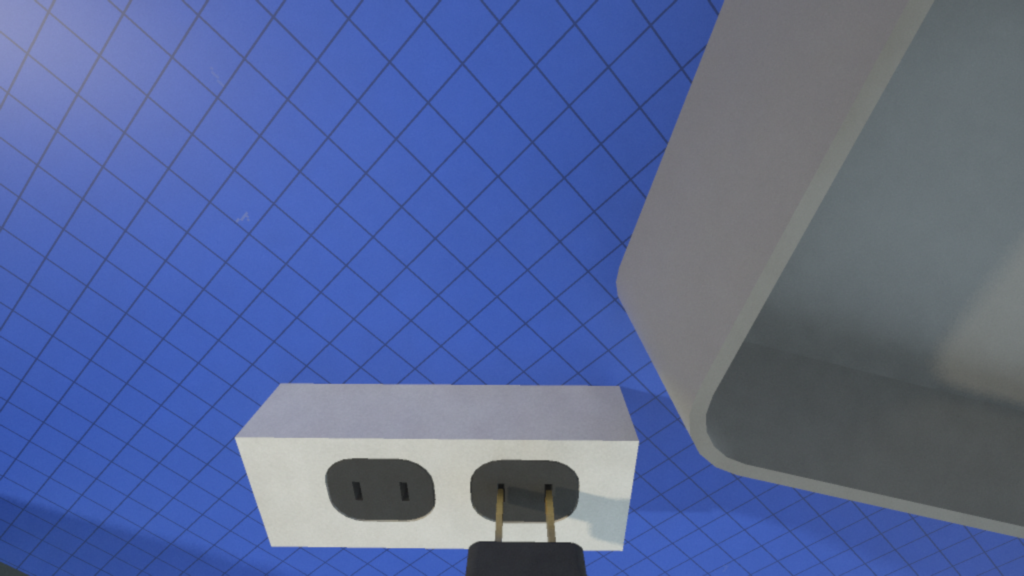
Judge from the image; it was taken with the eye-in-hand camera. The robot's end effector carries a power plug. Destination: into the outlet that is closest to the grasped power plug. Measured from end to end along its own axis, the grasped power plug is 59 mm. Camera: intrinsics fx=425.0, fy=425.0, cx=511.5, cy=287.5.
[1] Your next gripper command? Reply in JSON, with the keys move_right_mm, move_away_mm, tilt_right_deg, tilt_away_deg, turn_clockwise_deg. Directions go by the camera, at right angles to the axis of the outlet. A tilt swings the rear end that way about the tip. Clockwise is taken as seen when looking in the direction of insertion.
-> {"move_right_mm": 0.0, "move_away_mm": 0.0, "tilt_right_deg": 0, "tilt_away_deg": 0, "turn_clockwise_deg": 0}
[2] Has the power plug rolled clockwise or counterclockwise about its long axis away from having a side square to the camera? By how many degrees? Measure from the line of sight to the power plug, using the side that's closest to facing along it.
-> Clockwise, 1°
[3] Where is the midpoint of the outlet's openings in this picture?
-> [524, 492]
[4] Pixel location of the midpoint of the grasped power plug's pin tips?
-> [524, 497]
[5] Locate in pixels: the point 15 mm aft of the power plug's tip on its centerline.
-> [525, 552]
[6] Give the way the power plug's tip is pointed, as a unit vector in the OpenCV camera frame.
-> [0.02, -0.40, 0.92]
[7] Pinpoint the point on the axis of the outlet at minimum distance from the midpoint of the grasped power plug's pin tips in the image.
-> [524, 497]
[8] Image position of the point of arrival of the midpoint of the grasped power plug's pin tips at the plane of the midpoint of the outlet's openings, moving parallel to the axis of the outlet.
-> [524, 493]
